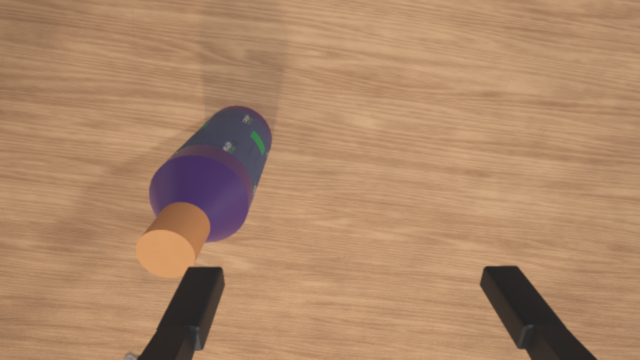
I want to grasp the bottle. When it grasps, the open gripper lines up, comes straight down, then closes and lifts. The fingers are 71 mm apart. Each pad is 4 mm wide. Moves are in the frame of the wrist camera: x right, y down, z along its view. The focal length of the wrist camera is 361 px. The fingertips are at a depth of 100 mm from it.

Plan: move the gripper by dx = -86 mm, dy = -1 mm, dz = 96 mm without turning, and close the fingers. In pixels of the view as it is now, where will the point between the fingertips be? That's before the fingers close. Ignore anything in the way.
[177, 227]

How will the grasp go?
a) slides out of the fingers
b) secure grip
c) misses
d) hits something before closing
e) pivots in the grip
b
